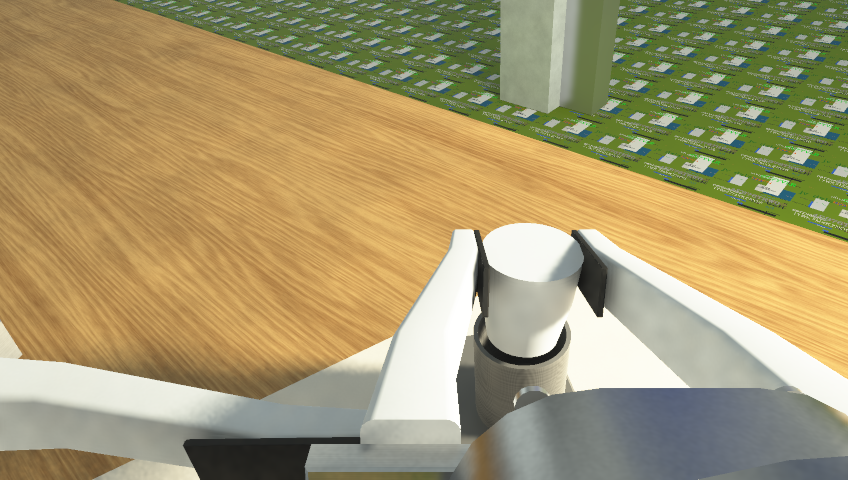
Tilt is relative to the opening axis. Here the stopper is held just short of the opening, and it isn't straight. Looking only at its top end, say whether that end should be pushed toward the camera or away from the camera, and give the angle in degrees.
Toward the camera, 4°
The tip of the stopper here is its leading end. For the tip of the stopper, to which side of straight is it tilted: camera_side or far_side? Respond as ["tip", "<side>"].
["tip", "camera_side"]
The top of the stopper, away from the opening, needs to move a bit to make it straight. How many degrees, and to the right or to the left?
4° to the left
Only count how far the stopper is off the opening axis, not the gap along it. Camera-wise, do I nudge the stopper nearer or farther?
farther
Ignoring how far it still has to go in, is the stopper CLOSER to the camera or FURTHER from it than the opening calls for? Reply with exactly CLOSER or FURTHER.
CLOSER
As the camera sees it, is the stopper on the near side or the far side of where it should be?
the near side
